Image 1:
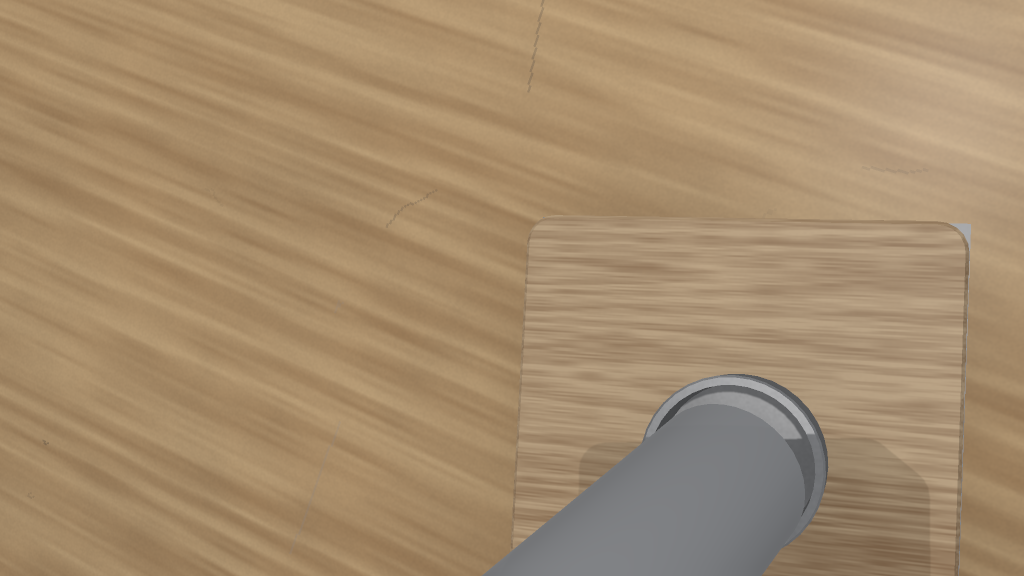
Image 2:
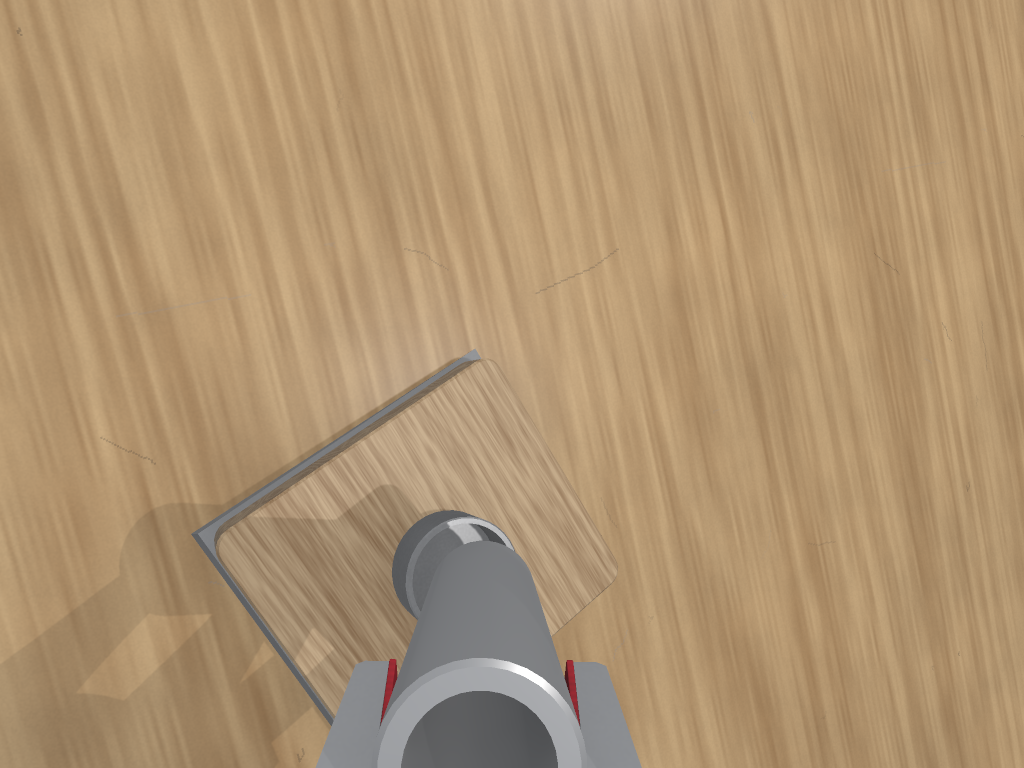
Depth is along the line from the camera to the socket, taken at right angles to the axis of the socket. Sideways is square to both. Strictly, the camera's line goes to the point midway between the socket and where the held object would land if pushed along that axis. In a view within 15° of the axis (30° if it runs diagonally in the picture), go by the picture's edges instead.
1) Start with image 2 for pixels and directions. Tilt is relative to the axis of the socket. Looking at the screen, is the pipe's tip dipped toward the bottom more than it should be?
No

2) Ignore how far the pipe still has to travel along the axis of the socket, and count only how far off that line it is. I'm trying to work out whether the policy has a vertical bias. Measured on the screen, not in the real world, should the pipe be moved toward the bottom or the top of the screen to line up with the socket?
Top

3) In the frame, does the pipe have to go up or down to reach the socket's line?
It has to go up in the frame.

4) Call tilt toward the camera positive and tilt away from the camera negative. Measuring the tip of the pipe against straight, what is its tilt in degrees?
-19°

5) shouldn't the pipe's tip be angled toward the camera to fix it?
yes
